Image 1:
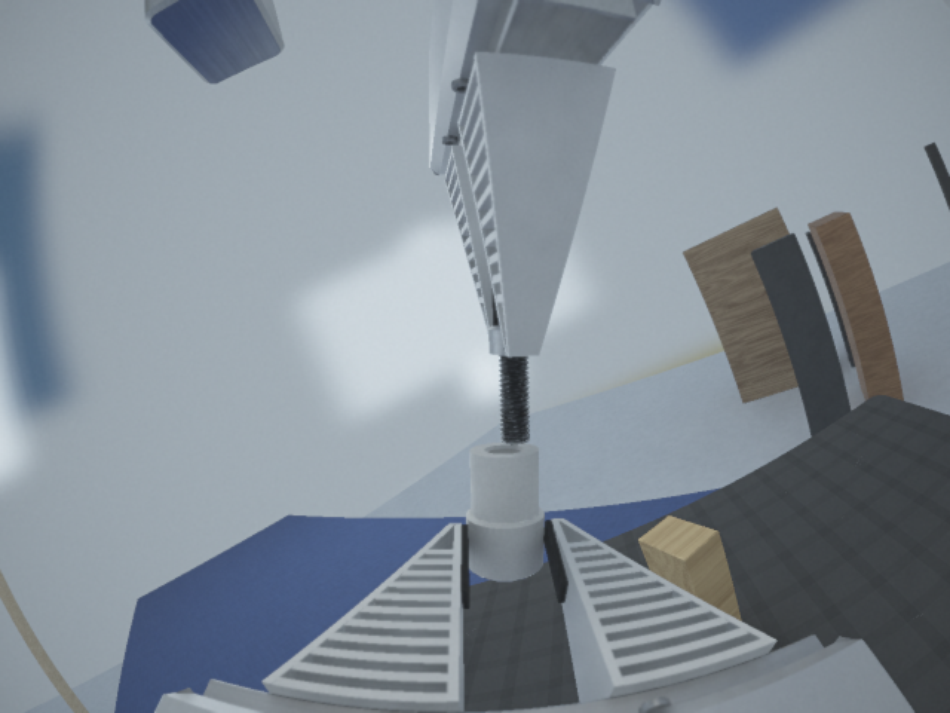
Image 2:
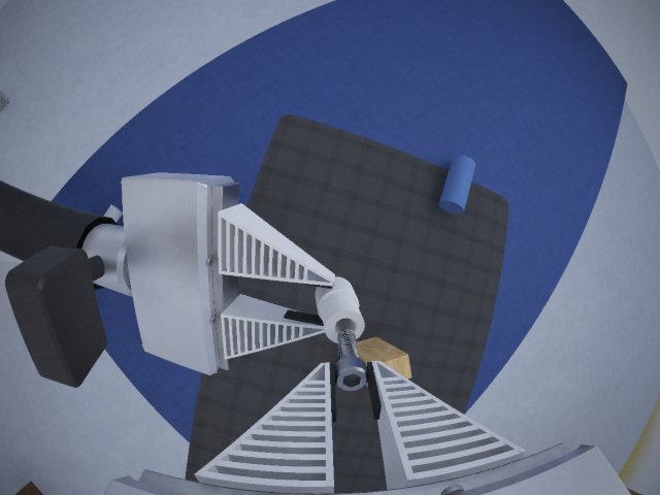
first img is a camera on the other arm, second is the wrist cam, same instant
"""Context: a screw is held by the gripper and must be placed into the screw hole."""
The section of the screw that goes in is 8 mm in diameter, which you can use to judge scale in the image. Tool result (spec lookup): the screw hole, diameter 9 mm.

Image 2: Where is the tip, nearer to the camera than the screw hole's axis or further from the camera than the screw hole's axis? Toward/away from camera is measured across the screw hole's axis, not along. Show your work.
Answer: Image 2: tip at (346, 335), screw hole at (345, 327)
Image 1: tip at (515, 440), screw hole at (504, 449)
Let g be the gap along the axis, d the offset away from image 2's camera, and s the offset to the right in image 2
s ≈ -0.5 mm
In image 2 it looks 3.7 mm out along the axis: 0.58 g + 0.82 d = 3.7
In image 1 it looks 2.3 mm out along the axis: 0.98 g + 0.1 d + 0.2 s = 2.3
Solving: g = 2.1 mm, d = 3.0 mm
Final answer: further
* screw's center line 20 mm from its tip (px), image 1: (513, 364)
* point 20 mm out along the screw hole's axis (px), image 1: (502, 372)
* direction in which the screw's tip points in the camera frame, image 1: [0.03, 0.99, 0.13]
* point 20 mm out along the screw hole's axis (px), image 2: (353, 355)
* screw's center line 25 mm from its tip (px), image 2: (350, 372)
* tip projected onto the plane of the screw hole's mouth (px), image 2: (345, 332)
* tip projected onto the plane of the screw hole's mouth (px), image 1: (515, 448)
